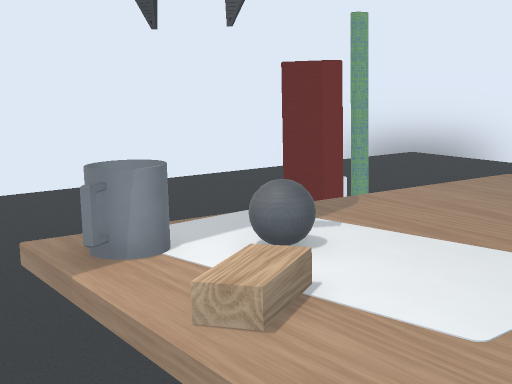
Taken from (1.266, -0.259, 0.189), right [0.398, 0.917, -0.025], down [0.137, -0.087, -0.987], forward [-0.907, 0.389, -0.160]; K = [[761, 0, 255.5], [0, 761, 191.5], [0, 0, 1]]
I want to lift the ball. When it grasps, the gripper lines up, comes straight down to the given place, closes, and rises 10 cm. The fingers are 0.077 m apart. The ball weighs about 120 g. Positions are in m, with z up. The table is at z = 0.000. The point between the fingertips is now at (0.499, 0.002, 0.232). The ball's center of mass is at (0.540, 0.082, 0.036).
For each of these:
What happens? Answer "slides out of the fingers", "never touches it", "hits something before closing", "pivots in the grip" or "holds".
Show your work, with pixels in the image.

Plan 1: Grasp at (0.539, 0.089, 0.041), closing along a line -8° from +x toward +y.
Open fingertips: (277, 200) and (299, 212)
Their height above the table: 0.041 m
Way in: clear.
The fingers overlap it by 0.030 m from their tips.
Width at the pads: 0.069 m
Once gripped, the pads press on it about 15° from head-on.
Weight: about 120 g
Center of mass: (282, 212), 0.007 m horizontally from the middle of where it's gripped
The pads can hold that.
Answer: holds
